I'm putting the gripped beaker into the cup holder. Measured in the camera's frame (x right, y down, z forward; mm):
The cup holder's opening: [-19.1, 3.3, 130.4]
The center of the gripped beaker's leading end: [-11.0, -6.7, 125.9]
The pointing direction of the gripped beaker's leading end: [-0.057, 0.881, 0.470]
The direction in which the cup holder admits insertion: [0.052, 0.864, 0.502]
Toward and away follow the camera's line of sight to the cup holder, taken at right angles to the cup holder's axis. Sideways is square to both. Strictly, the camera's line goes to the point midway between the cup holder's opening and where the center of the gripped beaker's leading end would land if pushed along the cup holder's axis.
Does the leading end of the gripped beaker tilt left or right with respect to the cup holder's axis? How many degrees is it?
Left, 6.5°
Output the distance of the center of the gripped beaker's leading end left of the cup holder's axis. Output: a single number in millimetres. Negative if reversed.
-9
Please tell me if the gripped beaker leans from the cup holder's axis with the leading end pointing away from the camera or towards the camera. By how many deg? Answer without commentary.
Towards, 1.0°
